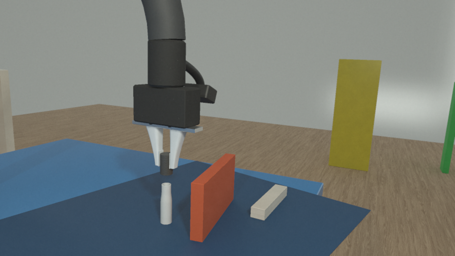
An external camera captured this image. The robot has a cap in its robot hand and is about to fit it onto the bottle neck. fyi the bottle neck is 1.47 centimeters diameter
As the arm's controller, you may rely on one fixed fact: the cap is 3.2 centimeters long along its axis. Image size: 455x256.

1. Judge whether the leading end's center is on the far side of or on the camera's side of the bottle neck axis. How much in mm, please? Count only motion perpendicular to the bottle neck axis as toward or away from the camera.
Can't tell exactly from this view: probably between 15 mm to the camera's side and 3 mm to the far side. I'd look again from closer, or from another side.
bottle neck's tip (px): [166, 184]
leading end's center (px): [166, 173]
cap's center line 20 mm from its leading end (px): [166, 161]
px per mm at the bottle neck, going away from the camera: 0.2
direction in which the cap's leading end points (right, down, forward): [-0.04, 0.98, 0.20]
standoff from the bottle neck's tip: 17 mm
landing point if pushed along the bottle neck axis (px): [166, 184]
